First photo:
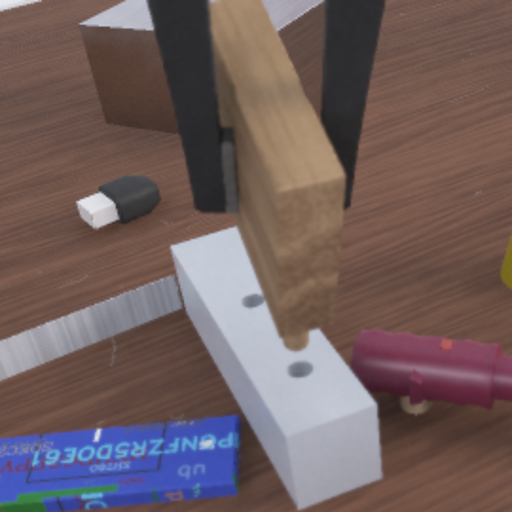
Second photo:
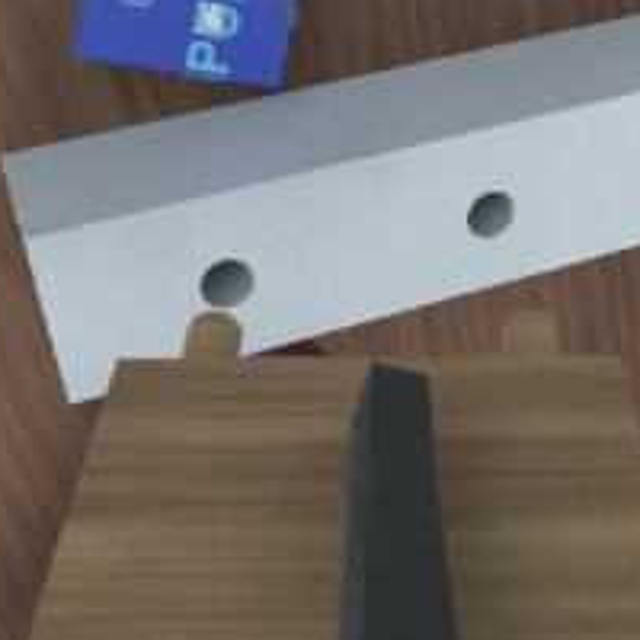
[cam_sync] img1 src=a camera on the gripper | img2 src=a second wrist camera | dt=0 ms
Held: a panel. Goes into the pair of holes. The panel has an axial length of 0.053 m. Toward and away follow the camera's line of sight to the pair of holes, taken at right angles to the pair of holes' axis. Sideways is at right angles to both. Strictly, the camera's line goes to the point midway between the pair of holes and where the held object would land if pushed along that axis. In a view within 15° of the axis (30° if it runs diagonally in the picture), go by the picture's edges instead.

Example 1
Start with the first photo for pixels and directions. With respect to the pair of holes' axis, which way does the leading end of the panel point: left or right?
Left
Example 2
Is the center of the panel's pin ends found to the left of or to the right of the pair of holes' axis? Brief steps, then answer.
Leading end at (273, 284), pair of holes at (275, 333)
Gap along the axis ≈ 16.0 mm
Pushed straight in, it lands at (282, 343)
Its miss has a component of 6.0 px right
Scale that way ≈ 4.22 px/mm
Offset = 6.0 / 4.22 = 1.4 mm
=> Right
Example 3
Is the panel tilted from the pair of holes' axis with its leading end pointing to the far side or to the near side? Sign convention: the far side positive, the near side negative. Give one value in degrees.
20
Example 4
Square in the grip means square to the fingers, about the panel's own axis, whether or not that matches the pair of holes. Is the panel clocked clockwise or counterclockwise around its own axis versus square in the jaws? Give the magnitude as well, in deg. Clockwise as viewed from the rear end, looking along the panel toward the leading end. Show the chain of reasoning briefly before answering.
Across its leading end, its midline runs from (261, 287) to (284, 281)
Square in the fingers, that would run from (261, 285) to (285, 284)
So it's rolled about 16° counterclockwise
=> 16° counterclockwise
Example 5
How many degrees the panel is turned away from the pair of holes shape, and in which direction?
5° clockwise
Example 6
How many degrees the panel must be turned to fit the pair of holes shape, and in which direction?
5° counterclockwise
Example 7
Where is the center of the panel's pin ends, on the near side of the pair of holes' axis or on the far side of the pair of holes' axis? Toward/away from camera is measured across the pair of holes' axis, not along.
Near side
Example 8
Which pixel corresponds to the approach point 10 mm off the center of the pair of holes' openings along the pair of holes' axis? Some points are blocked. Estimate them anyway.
(269, 297)
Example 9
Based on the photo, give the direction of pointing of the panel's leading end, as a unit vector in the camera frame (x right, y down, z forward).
[-0.02, 0.45, 0.89]
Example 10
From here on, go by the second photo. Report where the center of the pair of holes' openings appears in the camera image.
(363, 248)
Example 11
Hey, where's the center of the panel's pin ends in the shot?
(372, 329)
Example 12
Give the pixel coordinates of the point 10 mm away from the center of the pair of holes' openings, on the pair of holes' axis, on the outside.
(394, 289)
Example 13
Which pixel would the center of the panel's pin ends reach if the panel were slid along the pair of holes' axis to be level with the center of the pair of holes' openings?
(323, 260)
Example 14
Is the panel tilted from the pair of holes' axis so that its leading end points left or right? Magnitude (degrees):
18° right
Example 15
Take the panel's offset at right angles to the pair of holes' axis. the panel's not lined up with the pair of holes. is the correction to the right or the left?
to the right
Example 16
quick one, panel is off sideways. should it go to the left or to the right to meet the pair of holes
to the right
